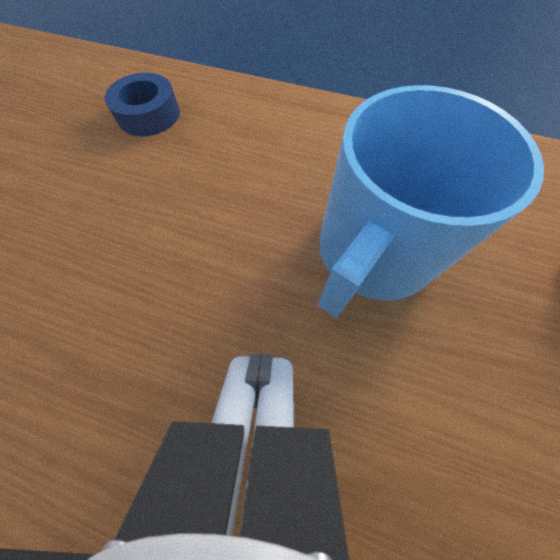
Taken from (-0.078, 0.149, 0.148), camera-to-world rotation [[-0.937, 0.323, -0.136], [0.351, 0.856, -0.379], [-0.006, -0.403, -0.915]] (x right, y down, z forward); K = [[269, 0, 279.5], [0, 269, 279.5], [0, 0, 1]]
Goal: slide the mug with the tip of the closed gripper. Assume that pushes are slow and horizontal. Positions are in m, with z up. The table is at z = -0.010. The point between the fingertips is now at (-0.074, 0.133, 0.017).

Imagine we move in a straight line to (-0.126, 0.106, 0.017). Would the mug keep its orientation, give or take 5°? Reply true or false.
true

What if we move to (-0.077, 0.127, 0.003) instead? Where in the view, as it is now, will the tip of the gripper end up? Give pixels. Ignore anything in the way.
(264, 355)

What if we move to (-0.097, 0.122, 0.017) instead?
(300, 327)

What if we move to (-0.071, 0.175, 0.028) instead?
(289, 476)

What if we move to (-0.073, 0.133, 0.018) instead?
(261, 366)

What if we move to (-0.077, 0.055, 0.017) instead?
(224, 232)

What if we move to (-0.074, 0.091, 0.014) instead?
(236, 291)

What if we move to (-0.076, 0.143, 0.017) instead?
(275, 386)
